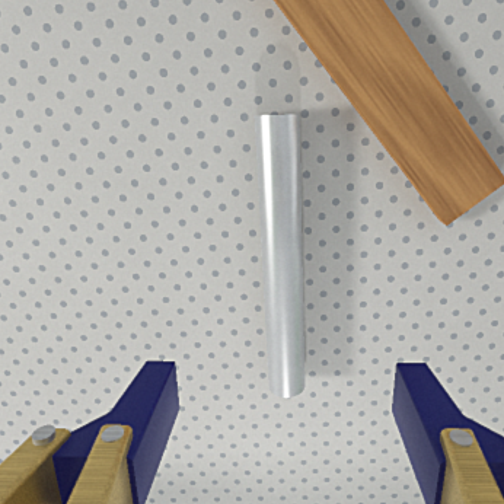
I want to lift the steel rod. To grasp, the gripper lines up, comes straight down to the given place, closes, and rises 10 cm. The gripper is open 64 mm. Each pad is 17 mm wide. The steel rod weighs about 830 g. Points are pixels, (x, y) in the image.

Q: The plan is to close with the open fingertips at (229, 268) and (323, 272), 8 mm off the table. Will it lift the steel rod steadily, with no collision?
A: Yes.
